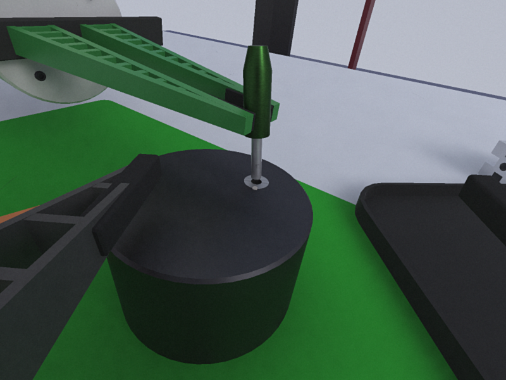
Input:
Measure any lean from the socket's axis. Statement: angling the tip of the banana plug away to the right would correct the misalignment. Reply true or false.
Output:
false
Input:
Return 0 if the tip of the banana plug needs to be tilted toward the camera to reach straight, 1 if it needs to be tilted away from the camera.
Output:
1
